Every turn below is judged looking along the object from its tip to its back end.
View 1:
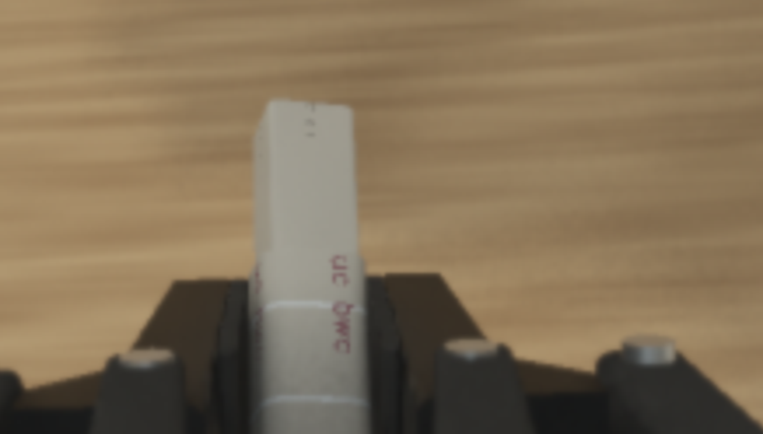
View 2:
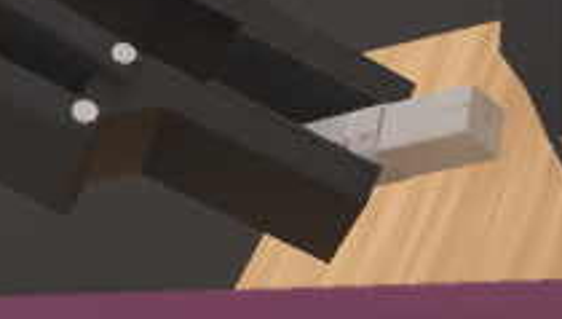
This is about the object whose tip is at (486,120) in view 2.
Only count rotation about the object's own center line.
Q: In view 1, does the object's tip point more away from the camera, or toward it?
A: away
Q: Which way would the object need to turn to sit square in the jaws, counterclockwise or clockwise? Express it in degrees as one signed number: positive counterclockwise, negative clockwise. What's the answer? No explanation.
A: -14
